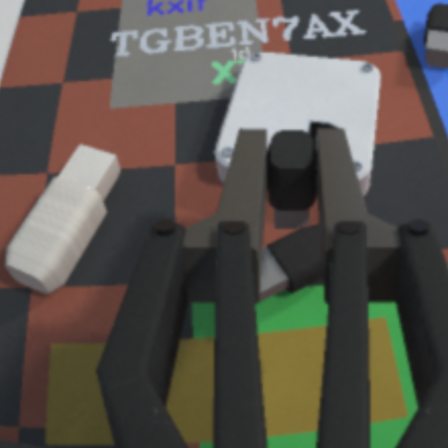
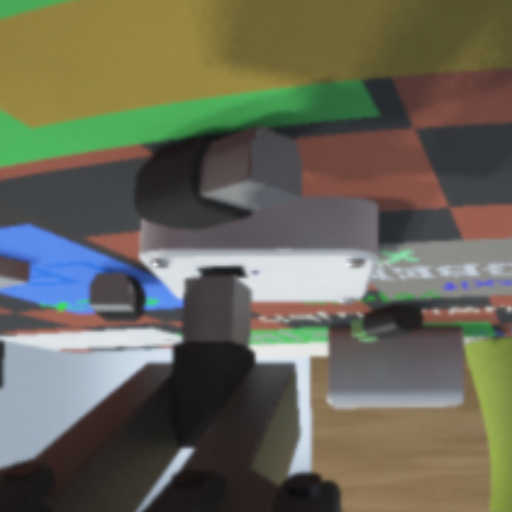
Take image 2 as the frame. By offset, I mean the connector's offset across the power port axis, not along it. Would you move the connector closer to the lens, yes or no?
No

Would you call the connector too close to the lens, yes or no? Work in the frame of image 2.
Yes

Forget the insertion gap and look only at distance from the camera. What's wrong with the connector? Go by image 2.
Too close to the camera.

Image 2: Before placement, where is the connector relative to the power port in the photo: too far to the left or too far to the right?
It's too far to the left.
